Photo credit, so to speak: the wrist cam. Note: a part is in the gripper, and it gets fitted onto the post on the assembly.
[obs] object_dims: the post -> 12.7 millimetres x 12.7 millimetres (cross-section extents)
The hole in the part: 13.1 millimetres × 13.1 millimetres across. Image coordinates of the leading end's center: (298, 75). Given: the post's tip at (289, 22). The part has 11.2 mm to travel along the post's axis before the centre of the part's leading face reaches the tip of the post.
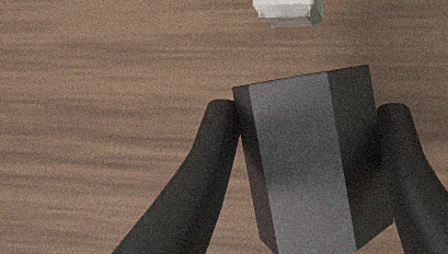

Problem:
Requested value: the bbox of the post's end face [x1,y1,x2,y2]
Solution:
[258, 15, 318, 28]

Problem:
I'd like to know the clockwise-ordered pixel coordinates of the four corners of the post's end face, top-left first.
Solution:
(258, 16), (309, 15), (318, 27), (271, 28)

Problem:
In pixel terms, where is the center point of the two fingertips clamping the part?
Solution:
(309, 115)

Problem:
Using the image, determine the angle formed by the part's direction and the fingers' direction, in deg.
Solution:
63 degrees

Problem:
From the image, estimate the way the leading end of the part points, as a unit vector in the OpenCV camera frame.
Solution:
[-0.17, -0.98, -0.09]

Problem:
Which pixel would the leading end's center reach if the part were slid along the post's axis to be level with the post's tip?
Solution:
(299, 23)

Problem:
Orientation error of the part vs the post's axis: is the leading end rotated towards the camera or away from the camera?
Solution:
Towards

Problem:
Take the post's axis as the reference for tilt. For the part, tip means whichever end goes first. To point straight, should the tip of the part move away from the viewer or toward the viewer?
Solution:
away

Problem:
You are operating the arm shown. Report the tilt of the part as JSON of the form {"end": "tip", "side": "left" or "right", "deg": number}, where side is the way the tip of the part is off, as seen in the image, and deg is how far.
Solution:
{"end": "tip", "side": "left", "deg": 11}

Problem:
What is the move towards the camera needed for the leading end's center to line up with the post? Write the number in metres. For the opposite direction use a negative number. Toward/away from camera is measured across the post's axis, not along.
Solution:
0.001
